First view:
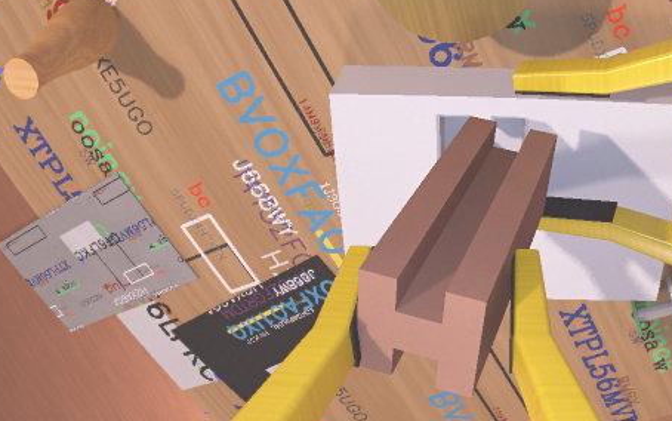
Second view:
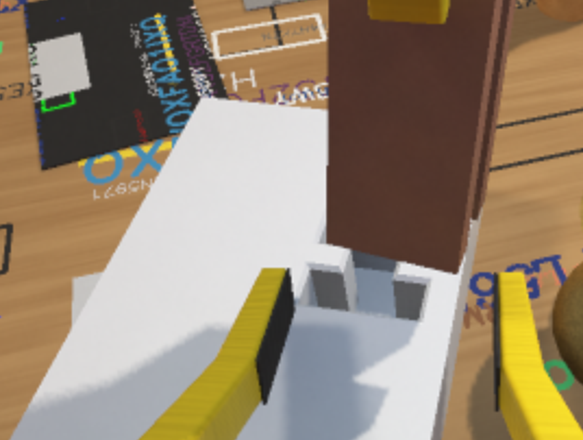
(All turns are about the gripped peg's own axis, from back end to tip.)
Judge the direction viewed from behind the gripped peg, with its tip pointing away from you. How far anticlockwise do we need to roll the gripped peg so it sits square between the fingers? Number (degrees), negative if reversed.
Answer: 7
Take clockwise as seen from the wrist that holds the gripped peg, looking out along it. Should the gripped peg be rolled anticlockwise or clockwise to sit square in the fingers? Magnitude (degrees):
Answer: anticlockwise, 7°
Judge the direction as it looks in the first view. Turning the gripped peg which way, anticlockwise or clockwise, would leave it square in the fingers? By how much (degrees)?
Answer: anticlockwise, 7°
